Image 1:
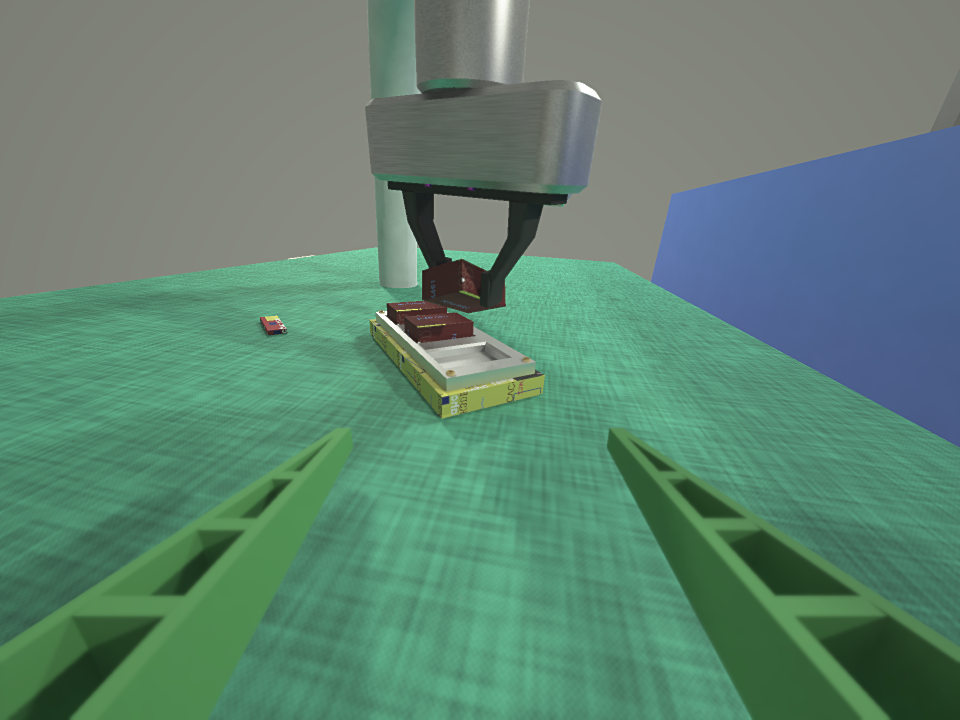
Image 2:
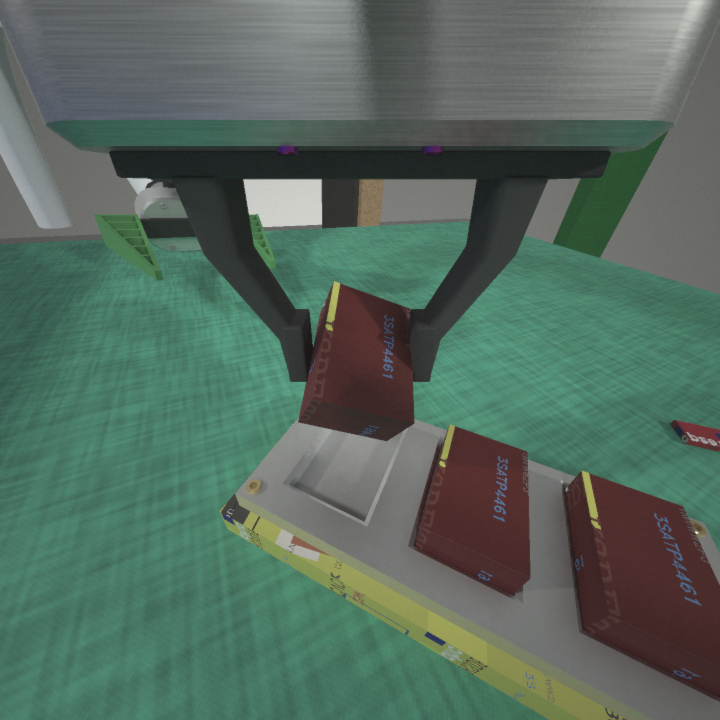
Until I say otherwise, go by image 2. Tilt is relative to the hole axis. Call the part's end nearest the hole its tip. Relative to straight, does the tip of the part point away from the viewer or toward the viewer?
away
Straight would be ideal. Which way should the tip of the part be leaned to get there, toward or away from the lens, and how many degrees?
Toward the lens, 20°
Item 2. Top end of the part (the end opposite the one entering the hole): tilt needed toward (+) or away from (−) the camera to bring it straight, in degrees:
-20°
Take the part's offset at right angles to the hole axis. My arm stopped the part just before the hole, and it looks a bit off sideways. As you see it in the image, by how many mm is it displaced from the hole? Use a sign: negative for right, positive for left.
+3.2 mm
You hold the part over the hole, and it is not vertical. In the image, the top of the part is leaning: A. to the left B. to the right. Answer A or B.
B
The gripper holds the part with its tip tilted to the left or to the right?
The tip is tilted to the left.
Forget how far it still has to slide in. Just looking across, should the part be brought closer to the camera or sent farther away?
closer
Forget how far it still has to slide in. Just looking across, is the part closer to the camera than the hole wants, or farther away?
farther away
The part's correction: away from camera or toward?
Toward the camera.
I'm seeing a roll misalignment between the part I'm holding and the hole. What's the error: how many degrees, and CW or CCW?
24° CCW
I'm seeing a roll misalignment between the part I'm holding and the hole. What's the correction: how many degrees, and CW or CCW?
24° CW
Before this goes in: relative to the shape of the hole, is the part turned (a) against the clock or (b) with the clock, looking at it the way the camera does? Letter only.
a
